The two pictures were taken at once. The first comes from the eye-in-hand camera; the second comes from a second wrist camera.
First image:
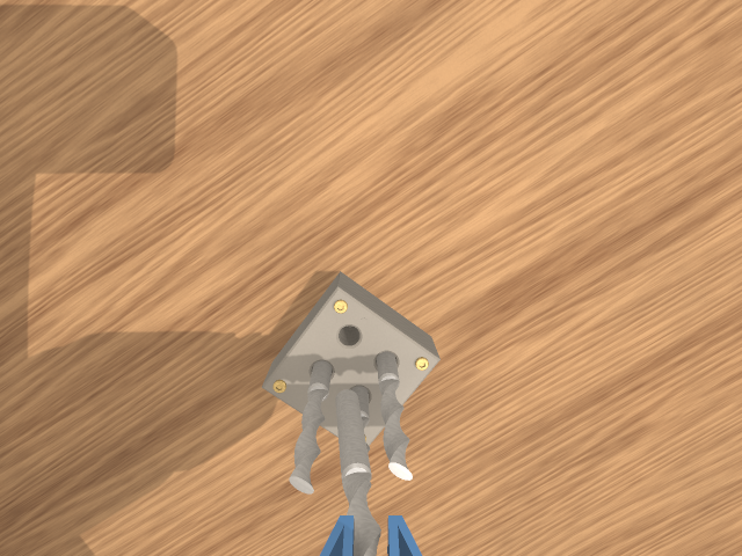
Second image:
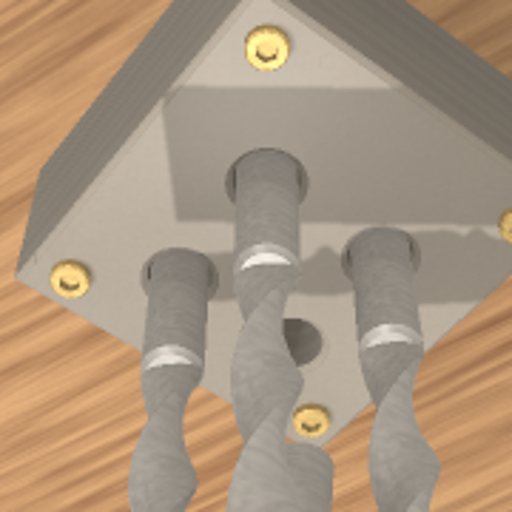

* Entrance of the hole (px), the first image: [349, 336]
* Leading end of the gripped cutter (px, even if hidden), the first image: [346, 398]
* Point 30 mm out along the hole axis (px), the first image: [347, 367]
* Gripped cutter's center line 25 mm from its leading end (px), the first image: [351, 439]
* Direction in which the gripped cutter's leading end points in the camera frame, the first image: [-0.11, -0.23, 0.97]
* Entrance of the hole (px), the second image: [291, 347]
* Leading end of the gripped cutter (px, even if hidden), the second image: [300, 462]
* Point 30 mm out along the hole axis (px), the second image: [294, 506]
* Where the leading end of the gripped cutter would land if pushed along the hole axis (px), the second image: [295, 287]
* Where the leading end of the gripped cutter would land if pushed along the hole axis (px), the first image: [348, 360]

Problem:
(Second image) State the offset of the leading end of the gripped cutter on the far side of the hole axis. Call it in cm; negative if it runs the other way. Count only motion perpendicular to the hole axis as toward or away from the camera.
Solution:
-1.01

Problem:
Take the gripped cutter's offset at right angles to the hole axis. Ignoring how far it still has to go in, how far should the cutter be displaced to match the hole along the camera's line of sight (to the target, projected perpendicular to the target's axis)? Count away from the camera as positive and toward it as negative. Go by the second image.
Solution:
+10.1 mm

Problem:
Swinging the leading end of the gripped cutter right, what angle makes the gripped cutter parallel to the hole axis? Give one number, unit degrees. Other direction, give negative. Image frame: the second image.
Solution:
-4.9

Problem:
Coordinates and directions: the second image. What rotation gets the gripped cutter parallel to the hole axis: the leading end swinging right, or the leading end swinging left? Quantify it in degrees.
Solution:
4.9° left

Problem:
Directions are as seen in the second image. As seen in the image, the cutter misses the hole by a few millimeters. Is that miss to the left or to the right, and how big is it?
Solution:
To the right, 0.7 mm

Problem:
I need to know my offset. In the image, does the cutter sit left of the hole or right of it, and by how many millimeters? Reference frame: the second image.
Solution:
Right of it, 0.7 mm
